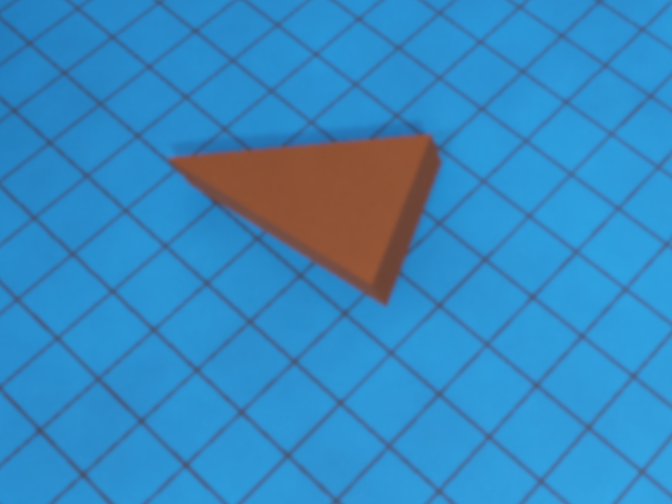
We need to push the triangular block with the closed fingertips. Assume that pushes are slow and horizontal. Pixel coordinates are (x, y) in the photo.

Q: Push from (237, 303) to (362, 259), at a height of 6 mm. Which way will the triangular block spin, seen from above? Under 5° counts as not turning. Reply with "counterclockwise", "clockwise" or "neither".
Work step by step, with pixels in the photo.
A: In the photo, it goes mostly right.
The center of mass is at (331, 203). Projected to the push's height, it's at (334, 208).
The push's line passes below the center of mass.
Pushing right, below the center of mass, turns it counterclockwise.
Answer: counterclockwise
